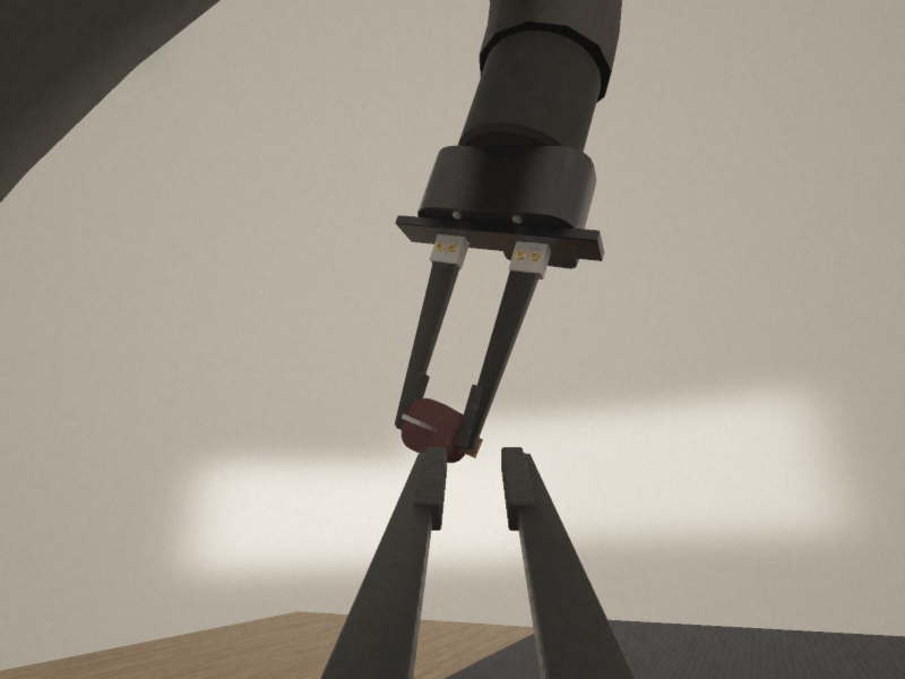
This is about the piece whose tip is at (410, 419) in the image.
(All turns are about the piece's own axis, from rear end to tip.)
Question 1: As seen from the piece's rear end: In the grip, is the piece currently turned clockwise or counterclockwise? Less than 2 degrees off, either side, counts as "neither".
Counterclockwise
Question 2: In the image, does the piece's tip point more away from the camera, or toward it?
Toward
